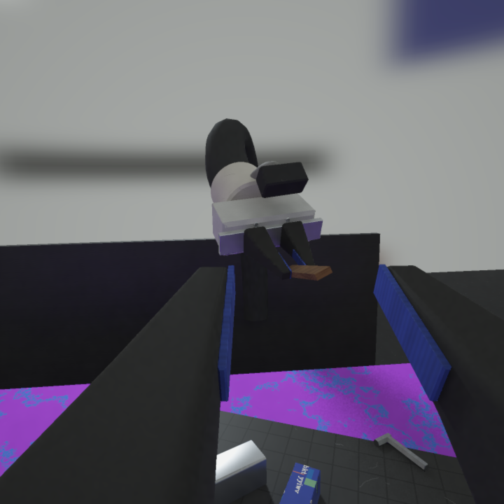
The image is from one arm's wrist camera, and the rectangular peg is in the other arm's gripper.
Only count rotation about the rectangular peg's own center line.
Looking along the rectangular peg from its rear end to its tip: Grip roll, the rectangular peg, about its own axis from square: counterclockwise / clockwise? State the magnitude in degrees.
15° clockwise
